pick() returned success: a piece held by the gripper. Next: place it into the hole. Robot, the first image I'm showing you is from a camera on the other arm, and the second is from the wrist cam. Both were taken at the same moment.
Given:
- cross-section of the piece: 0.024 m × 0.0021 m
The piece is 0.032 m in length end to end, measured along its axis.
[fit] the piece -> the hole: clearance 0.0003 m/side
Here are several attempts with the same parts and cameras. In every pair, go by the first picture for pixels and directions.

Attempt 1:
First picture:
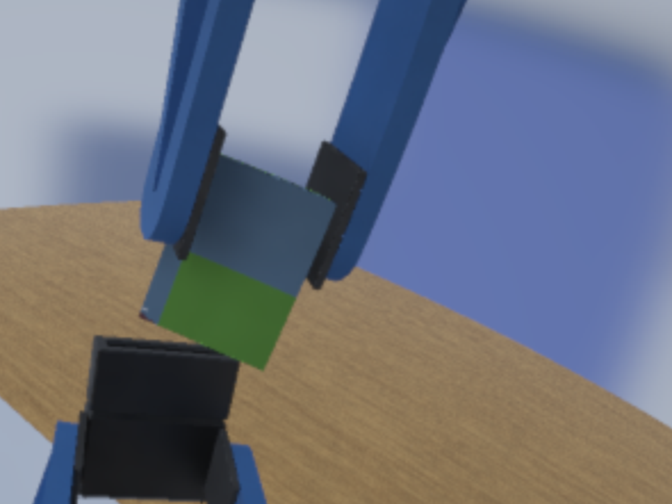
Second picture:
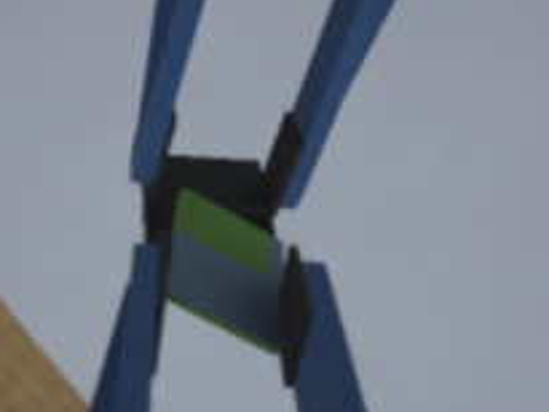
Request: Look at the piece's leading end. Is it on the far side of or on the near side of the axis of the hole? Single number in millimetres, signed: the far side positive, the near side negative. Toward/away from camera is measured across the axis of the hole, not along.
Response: -21.3
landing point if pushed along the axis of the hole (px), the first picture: (192, 391)
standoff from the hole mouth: 9.5 mm

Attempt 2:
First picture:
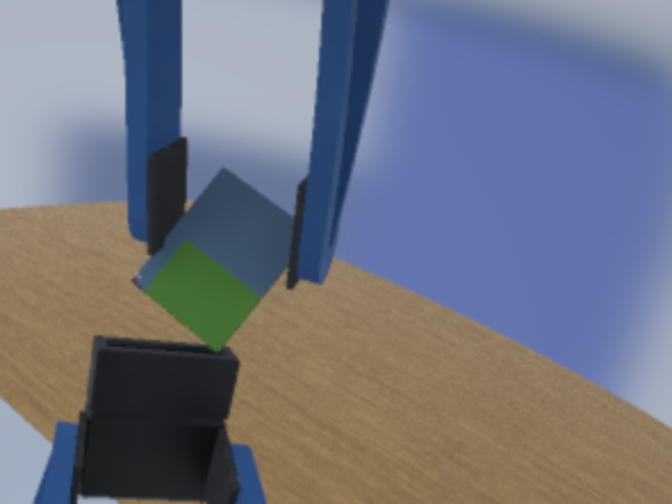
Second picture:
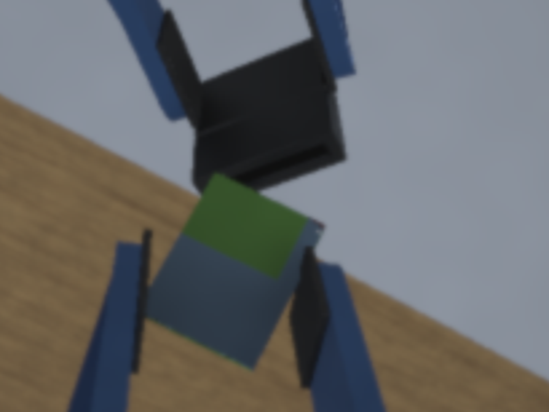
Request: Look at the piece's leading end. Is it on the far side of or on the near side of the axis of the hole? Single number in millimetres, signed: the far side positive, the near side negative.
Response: 1.9
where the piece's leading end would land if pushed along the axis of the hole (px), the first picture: (169, 344)
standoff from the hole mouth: 6.3 mm

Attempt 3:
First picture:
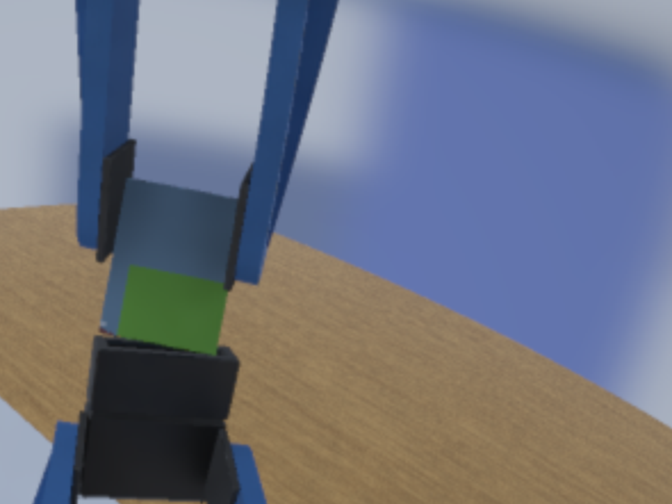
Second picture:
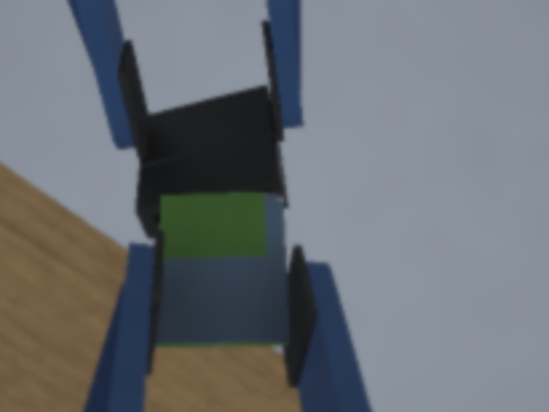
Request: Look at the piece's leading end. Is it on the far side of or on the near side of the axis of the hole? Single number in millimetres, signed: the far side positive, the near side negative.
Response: -5.6
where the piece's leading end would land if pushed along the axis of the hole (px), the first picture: (155, 354)
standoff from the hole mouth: 2.4 mm
